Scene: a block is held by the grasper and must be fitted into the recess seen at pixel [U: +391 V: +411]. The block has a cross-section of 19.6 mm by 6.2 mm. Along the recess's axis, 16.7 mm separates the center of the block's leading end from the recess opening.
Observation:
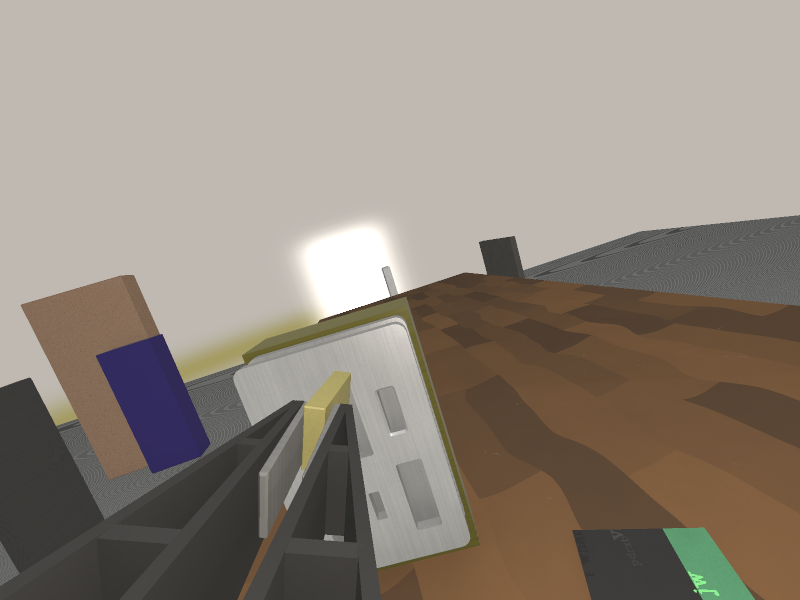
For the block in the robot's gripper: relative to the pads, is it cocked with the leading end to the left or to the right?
Right

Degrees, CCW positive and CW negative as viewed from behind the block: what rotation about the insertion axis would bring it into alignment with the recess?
21°

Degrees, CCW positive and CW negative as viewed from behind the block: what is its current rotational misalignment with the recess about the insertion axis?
-21°

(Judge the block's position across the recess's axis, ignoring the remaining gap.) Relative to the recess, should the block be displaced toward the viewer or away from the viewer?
Away from the viewer

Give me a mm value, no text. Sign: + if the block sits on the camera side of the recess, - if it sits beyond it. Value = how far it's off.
10.7

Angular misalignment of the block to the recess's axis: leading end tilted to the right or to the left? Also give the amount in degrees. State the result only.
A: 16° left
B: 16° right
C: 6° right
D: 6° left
C

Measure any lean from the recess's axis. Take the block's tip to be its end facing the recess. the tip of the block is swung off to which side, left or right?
right

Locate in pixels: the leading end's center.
(341, 396)

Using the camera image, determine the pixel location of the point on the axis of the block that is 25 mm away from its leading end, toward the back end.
(317, 433)

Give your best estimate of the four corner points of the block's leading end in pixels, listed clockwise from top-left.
(334, 370), (351, 372), (348, 422), (332, 420)

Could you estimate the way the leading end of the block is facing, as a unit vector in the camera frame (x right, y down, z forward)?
[0.11, -0.14, 0.98]

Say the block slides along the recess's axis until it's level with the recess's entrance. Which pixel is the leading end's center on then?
(349, 378)
